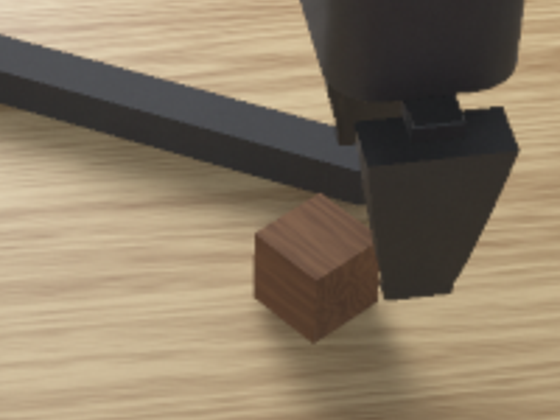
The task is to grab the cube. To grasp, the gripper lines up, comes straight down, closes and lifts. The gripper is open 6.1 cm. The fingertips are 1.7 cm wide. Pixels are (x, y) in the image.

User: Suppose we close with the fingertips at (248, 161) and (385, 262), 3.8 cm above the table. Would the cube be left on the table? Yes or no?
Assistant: Yes
